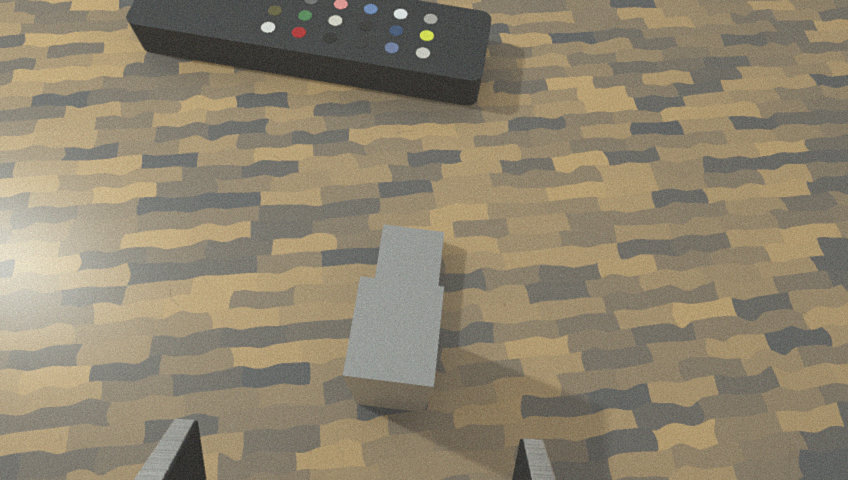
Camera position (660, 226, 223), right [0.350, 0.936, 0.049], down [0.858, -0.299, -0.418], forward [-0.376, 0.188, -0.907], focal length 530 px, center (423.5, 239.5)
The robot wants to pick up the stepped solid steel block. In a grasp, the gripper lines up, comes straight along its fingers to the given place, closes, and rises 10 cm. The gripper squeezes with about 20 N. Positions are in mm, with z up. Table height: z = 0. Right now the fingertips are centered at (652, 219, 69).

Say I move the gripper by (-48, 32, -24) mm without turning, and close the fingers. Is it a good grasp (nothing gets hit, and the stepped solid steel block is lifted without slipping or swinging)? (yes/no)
yes

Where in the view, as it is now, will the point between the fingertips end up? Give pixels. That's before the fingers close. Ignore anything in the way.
(409, 292)

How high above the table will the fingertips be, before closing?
44 mm

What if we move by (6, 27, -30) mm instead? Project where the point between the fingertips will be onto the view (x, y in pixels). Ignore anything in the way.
(450, 451)

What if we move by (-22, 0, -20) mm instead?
(341, 393)
